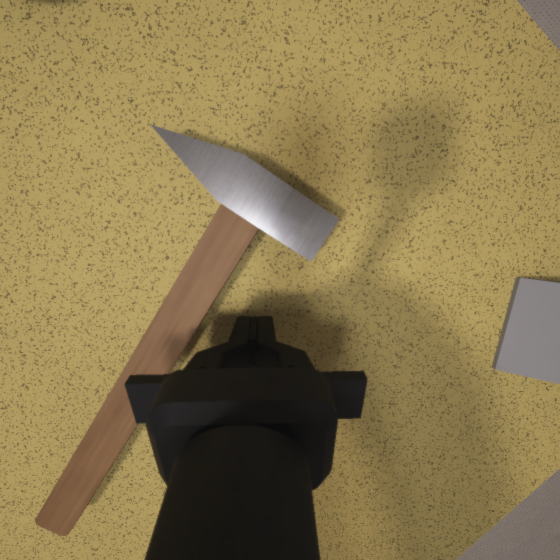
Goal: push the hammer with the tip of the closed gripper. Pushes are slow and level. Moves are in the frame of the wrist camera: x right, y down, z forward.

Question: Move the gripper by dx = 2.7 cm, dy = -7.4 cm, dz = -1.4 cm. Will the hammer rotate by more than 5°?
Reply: Yes

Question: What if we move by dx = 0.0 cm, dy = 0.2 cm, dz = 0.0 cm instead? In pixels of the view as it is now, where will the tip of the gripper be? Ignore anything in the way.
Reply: [255, 334]

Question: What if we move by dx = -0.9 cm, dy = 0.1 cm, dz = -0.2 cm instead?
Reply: [239, 332]

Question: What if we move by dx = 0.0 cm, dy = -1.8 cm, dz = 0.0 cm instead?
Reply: [255, 298]

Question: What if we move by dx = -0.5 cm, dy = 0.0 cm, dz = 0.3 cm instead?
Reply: [247, 329]
